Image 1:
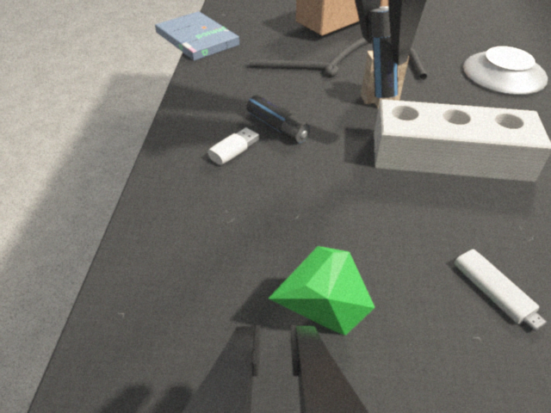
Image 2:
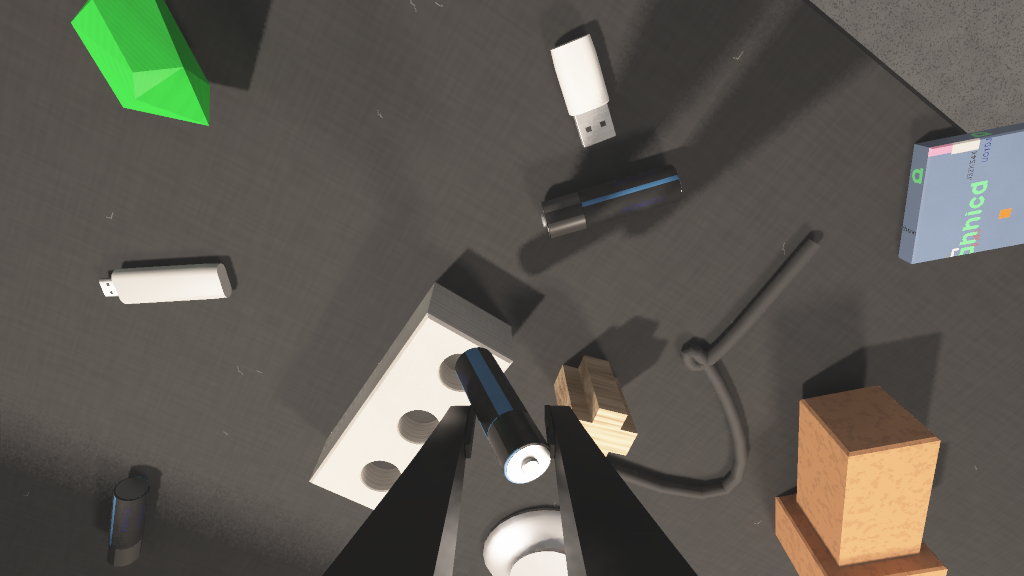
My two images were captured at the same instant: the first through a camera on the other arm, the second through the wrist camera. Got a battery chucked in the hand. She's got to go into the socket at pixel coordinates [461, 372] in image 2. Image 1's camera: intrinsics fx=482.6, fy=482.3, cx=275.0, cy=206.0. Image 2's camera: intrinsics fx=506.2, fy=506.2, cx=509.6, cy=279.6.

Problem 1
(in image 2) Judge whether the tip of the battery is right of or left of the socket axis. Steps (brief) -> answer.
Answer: Leading end at (474, 364), socket at (461, 372)
Gap along the axis ≈ 12.9 mm
Pushed straight in, it lands at (475, 344)
Its miss has a component of 11.9 px right
Scale that way ≈ 2.62 px/mm
Offset = 11.9 / 2.62 = 4.5 mm
=> right

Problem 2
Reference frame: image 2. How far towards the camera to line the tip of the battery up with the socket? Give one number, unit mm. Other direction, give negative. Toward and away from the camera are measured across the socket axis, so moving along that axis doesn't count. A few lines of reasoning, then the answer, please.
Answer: Image 2: leading end at (474, 364), socket at (461, 372)
Image 1: leading end at (386, 95), socket at (404, 112)
Let g be the gap along the axis, d the offset away from image 2's camera, and s the offset to the right in image 2
s ≈ 4.6 mm
In image 2 it looks -3.4 mm out along the axis: 0.58 g + 0.81 d - 0.02 s = -3.4
In image 1 it looks 8.2 mm out along the axis: 0.84 g + 0.34 d + 0.42 s = 8.2
Solving: g = 12.8 mm, d = -13.3 mm
=> -13.3

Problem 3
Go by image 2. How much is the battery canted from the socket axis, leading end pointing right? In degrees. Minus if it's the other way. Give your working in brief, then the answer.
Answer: Leading end at (474, 364)
50 mm back along its center line: (529, 464)
If it were straight, that would be at (467, 472)
The difference has a component of 61.3 px right
At about 3.72 px/mm, that's 61.3 / 3.72 = 16.5 mm
Its tail end leans asin(16.5 / 50) = 19° that way, so its leading end points left
=> -19

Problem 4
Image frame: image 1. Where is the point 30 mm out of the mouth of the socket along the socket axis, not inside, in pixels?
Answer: (414, 69)

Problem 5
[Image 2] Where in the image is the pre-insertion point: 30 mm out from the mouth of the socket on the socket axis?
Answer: (455, 425)

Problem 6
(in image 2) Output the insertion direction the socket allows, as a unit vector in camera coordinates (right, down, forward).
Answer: [-0.03, -0.42, 0.91]

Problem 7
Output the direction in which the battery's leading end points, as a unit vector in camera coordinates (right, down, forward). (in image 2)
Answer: [-0.36, -0.40, 0.84]

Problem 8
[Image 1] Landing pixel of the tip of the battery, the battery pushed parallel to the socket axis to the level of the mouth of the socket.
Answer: (382, 112)

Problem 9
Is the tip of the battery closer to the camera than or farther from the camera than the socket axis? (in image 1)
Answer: closer
